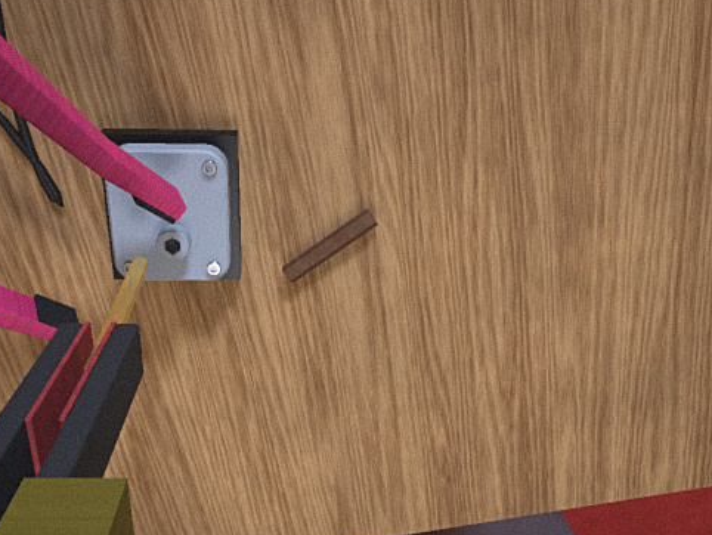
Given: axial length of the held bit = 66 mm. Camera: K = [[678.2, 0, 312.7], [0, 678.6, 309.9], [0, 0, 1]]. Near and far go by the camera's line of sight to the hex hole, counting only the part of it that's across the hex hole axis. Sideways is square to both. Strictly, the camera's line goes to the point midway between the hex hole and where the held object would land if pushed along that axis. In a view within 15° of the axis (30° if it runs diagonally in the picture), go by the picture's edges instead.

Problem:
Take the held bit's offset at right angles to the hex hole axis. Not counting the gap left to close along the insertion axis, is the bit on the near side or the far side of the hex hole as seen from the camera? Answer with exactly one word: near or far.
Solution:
far
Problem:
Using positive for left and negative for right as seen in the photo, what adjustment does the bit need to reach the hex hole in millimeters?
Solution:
-7 mm
